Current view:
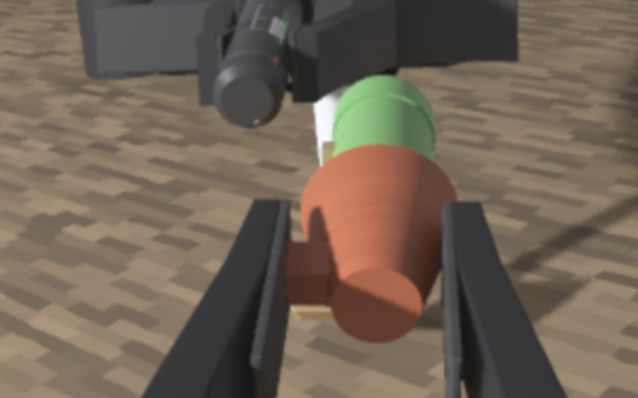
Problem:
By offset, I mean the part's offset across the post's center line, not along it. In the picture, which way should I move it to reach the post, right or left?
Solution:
left
